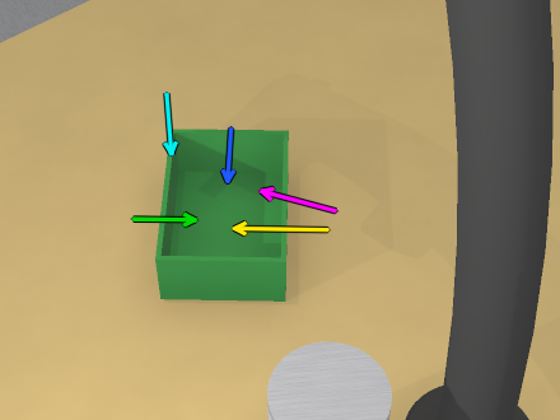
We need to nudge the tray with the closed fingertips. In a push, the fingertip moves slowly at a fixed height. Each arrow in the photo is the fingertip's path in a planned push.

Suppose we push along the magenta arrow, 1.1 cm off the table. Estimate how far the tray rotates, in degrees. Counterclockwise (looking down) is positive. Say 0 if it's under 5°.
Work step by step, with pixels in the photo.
The push goes from (335, 210) to (261, 191).
In the photo, it goes mostly left.
The center of mass is at (226, 217). Projected to the push's height, it's at (227, 224).
The push's line passes above the center of mass.
Pushing left, above the center of mass, turns it counterclockwise.
Answer: 22
